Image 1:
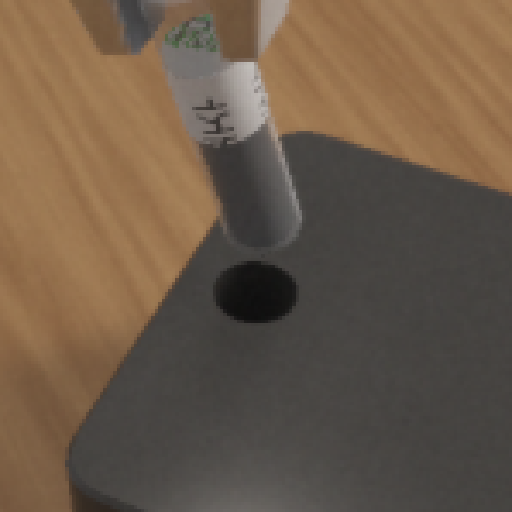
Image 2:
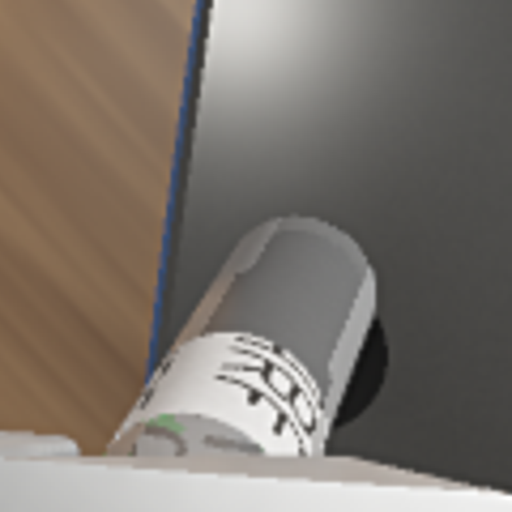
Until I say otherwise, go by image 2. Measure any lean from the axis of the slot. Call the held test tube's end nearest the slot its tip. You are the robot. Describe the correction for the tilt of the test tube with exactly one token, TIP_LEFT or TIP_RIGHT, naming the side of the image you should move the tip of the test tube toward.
TIP_LEFT
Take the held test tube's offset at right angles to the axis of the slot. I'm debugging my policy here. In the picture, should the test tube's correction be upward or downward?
Downward
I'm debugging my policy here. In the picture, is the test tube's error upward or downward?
Upward
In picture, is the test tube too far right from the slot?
No
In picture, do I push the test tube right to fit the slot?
Yes
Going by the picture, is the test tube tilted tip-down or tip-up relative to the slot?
tip-up
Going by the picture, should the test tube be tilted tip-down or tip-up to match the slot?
tip-down
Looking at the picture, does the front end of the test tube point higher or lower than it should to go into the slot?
higher
